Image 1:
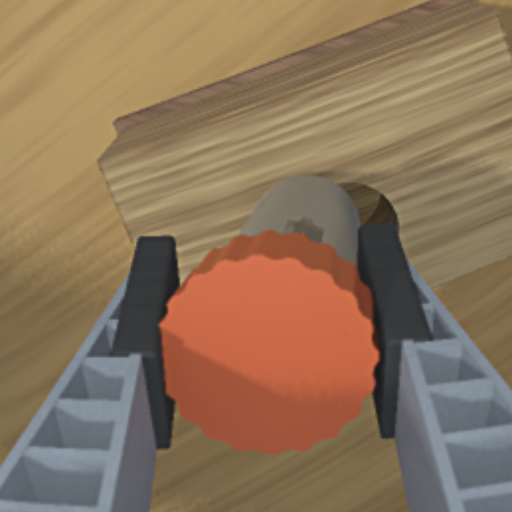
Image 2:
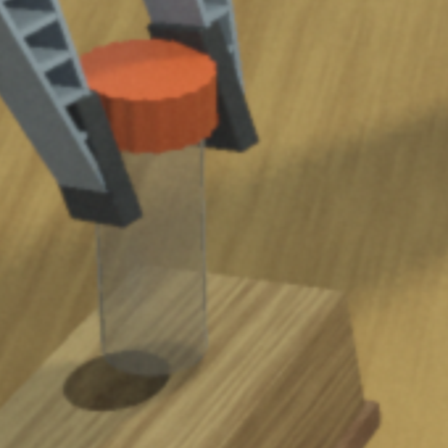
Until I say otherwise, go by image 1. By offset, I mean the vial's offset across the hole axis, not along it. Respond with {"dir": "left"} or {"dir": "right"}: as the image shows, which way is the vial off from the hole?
{"dir": "left"}

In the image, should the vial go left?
No

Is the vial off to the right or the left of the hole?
It's off to the left.

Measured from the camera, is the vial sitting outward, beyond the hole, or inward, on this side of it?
Inward

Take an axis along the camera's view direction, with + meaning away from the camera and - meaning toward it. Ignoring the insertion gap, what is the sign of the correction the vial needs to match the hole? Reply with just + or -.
+

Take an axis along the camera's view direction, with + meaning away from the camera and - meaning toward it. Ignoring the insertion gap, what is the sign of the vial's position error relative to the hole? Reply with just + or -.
-

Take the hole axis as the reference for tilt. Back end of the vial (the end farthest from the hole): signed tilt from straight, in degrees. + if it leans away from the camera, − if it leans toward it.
-7°

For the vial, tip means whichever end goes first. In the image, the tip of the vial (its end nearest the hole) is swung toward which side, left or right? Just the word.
right

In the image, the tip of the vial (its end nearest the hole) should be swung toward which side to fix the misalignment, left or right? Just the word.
left
